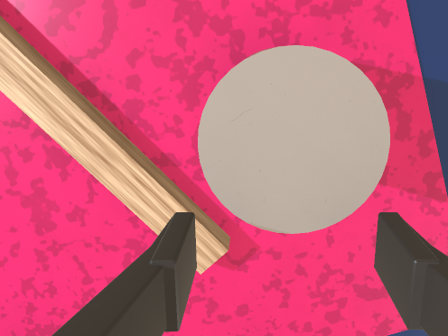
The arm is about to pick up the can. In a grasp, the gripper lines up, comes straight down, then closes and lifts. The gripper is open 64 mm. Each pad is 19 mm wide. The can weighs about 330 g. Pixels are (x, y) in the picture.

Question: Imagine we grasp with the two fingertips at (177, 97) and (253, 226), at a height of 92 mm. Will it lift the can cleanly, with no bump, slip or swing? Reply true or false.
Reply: false
